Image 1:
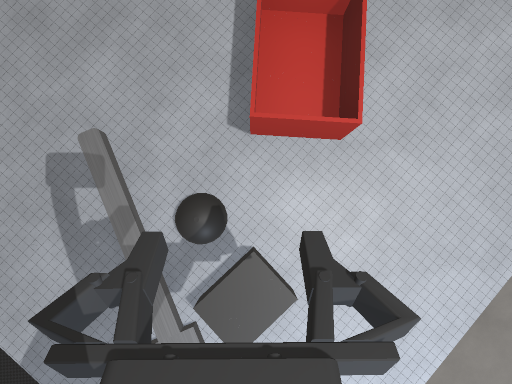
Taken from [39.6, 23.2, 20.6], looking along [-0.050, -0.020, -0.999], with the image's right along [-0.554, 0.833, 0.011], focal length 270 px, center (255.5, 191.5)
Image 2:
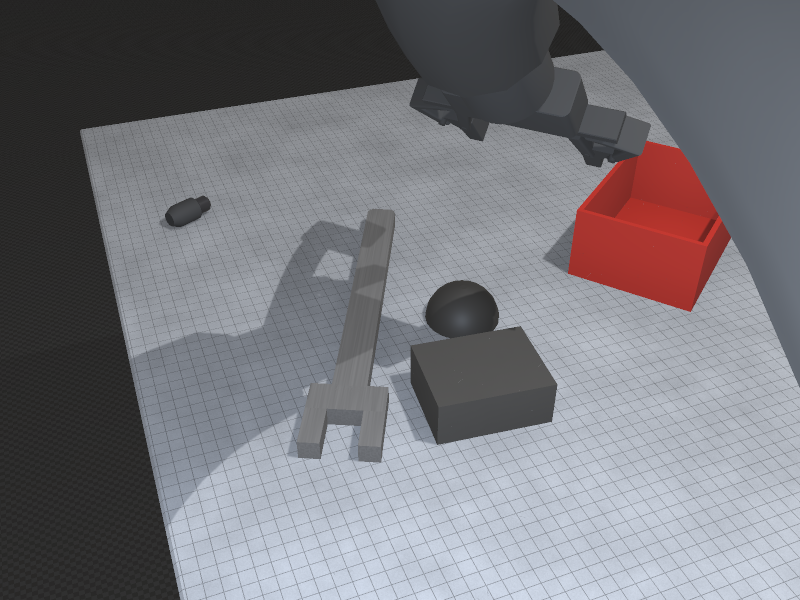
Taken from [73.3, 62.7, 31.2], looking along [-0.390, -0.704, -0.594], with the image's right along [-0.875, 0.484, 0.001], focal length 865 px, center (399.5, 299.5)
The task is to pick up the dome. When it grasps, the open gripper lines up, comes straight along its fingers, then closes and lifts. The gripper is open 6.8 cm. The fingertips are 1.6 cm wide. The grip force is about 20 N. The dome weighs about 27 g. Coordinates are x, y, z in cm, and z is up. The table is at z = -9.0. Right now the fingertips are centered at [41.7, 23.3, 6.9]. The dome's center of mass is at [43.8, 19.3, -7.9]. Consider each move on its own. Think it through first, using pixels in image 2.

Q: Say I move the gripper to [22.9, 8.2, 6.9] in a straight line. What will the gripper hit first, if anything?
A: Path of the gripper's tip: [536, 141] to [610, 22]
Height above the table: 15.9 cm to 15.9 cm
Nothing is in the way.
Answer: Nothing

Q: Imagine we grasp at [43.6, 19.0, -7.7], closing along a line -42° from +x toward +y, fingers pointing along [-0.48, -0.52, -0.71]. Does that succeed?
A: Open fingertips: [419, 294] and [507, 306]
Their height above the table: 1.3 cm
Way in: clear.
The fingers overlap it by 2.1 cm from their tips.
Width at the pads: 5.2 cm
Once gripped, the pads press on it about 15° from head-on.
Weight: about 27 g
Center of mass: [462, 305]
The pads can hold that.
Answer: Yes.
